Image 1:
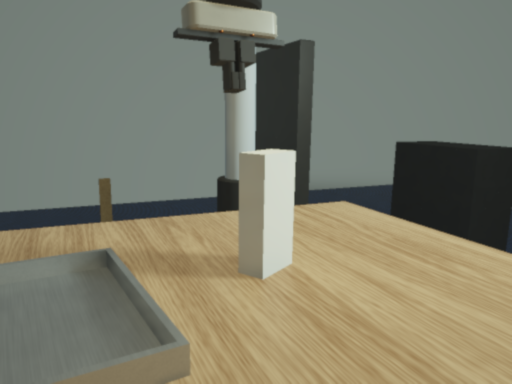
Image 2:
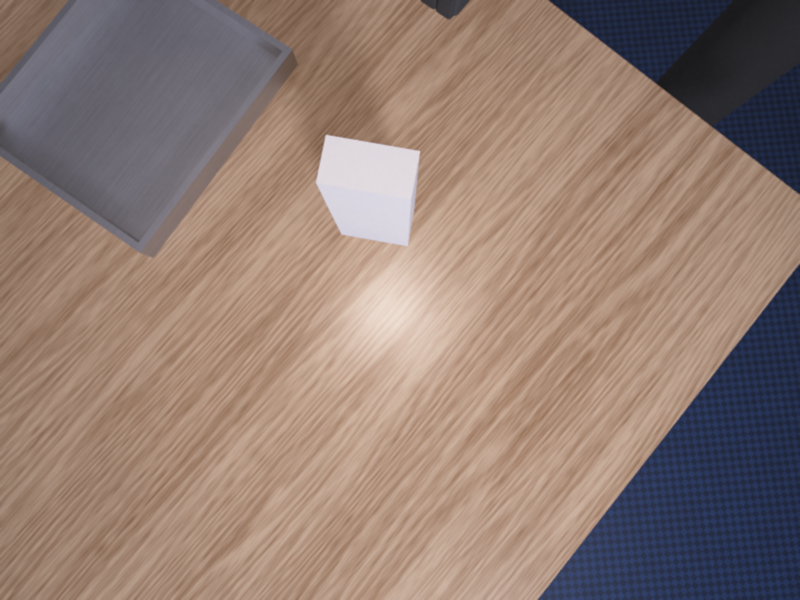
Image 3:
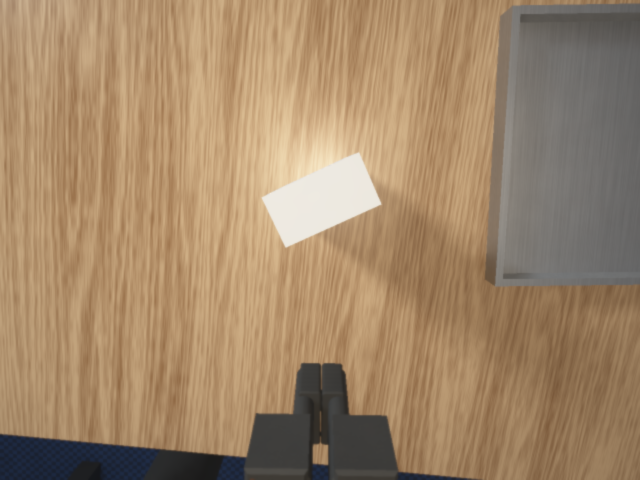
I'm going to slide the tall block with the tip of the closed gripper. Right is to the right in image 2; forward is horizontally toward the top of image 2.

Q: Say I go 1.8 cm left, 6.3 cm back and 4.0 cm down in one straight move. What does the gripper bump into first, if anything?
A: Nothing
